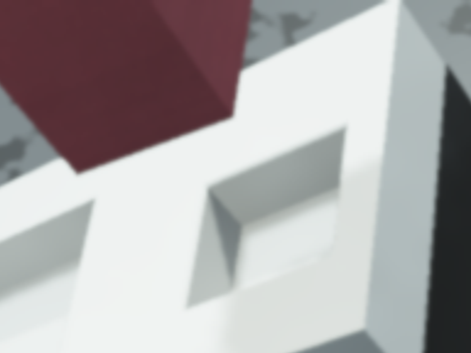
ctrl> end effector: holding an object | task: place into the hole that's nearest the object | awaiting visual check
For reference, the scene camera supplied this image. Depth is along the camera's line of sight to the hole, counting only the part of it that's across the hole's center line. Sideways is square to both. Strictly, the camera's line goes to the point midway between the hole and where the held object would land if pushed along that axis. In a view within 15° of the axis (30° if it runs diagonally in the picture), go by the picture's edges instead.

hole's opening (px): [263, 217]
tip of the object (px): [165, 81]
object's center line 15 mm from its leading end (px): [108, 4]
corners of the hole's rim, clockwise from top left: [205, 184], [345, 124], [329, 253], [182, 309]
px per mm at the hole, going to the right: 6.5
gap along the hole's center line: 0.0301 m
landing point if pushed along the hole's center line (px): [279, 214]
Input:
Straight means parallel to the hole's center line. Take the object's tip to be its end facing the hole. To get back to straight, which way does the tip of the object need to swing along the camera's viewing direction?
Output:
Toward the camera
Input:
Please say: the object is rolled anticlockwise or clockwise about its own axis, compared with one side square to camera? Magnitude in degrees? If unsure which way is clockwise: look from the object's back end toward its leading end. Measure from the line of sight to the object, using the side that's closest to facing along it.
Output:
clockwise, 31°
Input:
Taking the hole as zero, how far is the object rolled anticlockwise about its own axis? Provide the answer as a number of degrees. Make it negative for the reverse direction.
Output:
0
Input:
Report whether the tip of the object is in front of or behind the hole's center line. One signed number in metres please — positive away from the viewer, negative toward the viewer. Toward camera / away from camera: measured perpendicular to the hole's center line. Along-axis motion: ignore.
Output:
-0.0025
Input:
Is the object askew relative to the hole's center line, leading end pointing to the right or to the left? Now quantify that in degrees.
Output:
left, 3°
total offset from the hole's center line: 0.0032 m
